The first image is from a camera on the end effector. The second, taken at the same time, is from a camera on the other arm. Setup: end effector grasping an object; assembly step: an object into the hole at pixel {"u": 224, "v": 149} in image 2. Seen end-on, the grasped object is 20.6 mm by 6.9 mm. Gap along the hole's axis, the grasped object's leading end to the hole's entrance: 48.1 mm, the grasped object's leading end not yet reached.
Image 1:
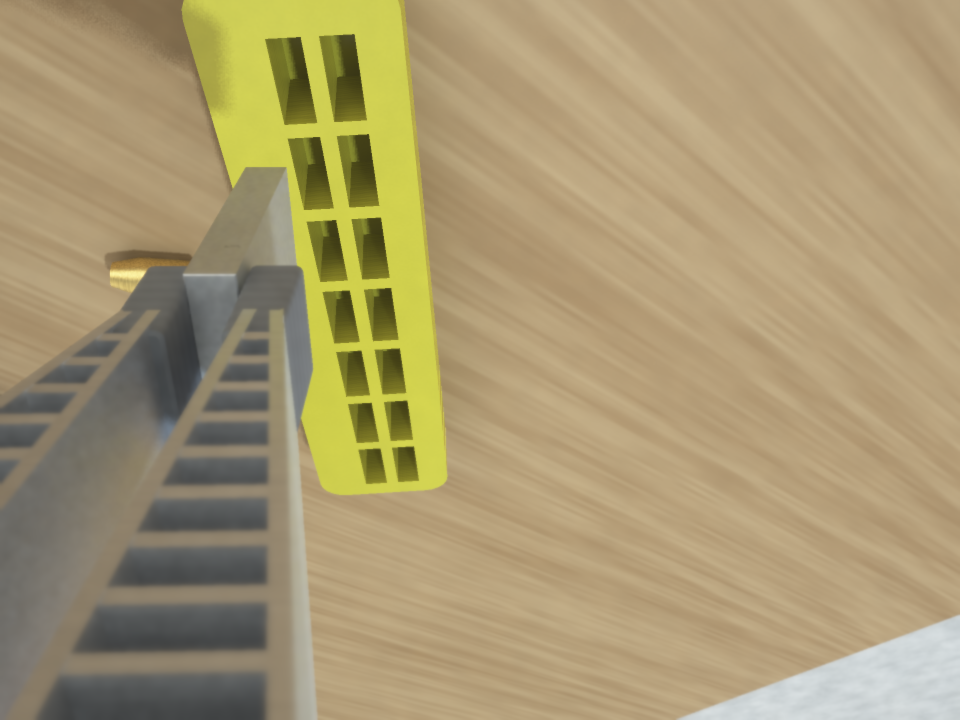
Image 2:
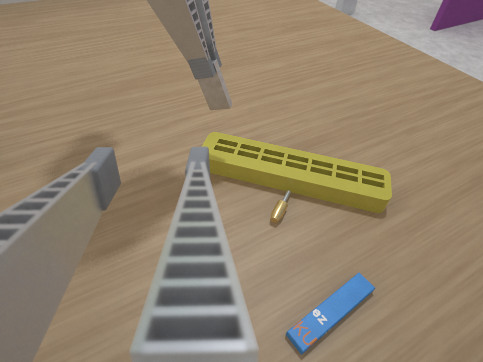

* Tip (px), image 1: [272, 223]
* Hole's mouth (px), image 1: [292, 82]
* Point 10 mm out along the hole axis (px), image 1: [288, 111]
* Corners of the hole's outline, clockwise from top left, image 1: [264, 38], [300, 37], [317, 123], [284, 124]
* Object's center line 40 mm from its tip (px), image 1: [224, 333]
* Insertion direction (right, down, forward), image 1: [-0.06, -0.77, 0.63]
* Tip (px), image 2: [221, 107]
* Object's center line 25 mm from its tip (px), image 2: [211, 82]
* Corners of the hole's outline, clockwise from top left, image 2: [215, 144], [235, 149], [233, 153], [213, 149]
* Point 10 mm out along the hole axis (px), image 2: [224, 141]
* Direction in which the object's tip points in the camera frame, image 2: [0.29, 0.71, 0.64]
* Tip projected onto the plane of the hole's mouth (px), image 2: [220, 148]
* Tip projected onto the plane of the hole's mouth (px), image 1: [292, 65]
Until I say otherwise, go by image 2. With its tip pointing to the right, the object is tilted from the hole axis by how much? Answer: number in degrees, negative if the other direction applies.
20
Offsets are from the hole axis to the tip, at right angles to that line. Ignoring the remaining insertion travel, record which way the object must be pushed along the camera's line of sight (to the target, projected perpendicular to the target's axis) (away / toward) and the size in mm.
Toward, 1.9 mm
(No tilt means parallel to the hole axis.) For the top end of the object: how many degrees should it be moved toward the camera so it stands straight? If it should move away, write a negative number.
+5°
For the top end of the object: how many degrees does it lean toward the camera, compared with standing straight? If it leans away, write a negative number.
-5°
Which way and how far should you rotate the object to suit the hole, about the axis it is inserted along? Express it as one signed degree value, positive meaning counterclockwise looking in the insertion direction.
+2°
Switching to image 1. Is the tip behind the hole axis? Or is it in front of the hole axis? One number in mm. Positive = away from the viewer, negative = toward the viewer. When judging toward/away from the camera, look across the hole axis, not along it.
-4.0
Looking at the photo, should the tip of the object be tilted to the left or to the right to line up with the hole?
To the left.
